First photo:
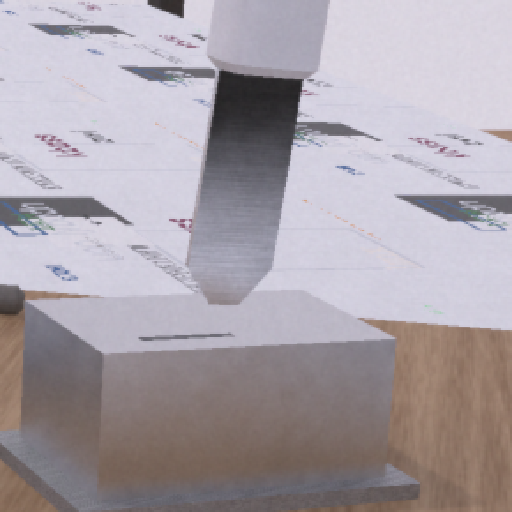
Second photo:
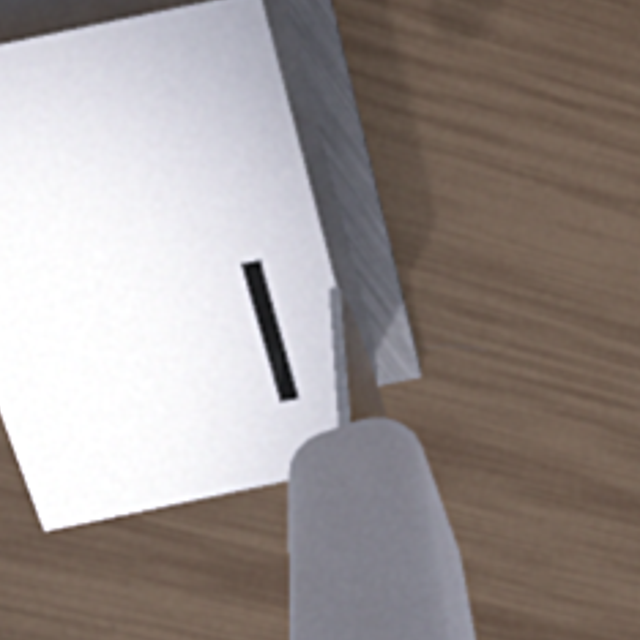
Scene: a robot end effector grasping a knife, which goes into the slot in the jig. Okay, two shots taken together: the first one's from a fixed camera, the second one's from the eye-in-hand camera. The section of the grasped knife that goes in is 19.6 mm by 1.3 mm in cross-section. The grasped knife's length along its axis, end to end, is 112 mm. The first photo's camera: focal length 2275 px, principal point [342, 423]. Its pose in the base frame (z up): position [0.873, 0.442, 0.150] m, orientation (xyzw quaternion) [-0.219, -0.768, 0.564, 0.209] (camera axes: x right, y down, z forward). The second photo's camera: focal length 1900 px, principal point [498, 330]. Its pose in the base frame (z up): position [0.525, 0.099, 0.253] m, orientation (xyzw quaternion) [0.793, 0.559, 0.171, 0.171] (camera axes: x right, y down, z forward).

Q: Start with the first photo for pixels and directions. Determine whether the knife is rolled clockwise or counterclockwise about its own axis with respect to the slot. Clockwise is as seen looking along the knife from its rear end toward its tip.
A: counterclockwise
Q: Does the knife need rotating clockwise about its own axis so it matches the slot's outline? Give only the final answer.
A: yes
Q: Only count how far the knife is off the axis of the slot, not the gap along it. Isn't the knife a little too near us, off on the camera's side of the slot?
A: Yes
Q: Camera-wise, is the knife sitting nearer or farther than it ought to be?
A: nearer
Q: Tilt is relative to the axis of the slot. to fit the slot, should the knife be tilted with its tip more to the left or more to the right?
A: right
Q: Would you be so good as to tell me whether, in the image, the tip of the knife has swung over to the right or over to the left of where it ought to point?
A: It has swung 5° over to the left.
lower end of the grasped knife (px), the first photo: [223, 304]
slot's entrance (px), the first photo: [186, 336]
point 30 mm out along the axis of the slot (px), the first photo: [195, 194]
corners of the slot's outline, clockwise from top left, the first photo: [137, 337], [230, 333], [235, 336], [142, 340]
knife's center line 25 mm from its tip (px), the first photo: [242, 184]
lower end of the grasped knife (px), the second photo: [357, 333]
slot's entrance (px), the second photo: [270, 332]
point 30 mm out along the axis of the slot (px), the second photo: [263, 452]
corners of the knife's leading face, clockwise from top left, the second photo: [346, 310], [351, 308], [368, 356], [363, 358]
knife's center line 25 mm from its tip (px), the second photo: [366, 417]
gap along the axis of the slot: 9.6 mm
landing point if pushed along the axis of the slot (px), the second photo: [356, 298]
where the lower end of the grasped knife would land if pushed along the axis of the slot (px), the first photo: [220, 350]
